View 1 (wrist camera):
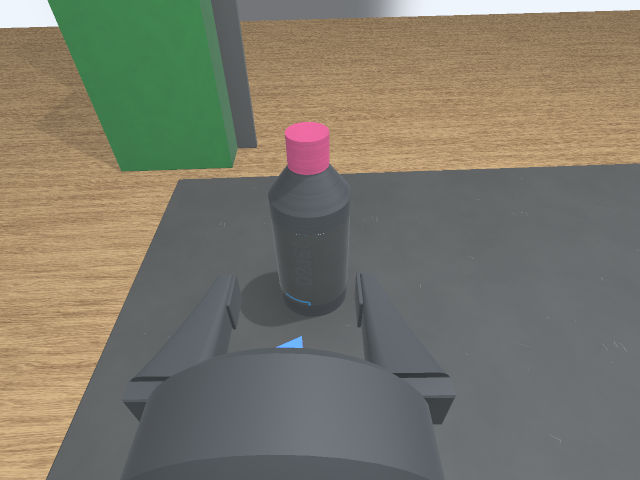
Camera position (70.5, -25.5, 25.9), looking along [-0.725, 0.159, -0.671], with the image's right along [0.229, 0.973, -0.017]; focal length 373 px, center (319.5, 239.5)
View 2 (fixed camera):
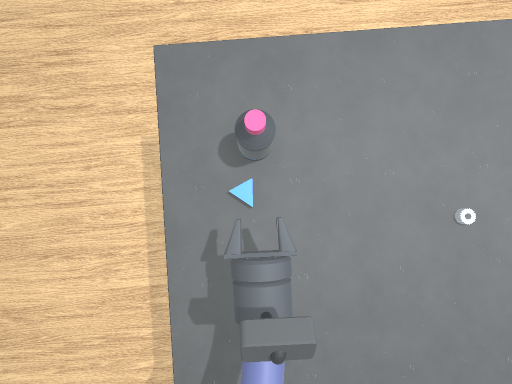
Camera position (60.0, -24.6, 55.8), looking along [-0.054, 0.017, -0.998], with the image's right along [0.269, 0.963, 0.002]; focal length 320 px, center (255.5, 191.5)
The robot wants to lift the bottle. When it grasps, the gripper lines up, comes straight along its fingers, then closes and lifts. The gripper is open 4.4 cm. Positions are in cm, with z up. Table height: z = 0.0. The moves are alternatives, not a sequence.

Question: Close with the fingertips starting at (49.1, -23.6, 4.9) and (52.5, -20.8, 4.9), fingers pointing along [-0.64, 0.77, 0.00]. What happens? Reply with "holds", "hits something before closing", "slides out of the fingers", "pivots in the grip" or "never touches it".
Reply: hits something before closing

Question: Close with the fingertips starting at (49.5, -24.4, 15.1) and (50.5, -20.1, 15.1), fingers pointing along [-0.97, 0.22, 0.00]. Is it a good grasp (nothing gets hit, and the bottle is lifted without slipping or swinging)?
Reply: No
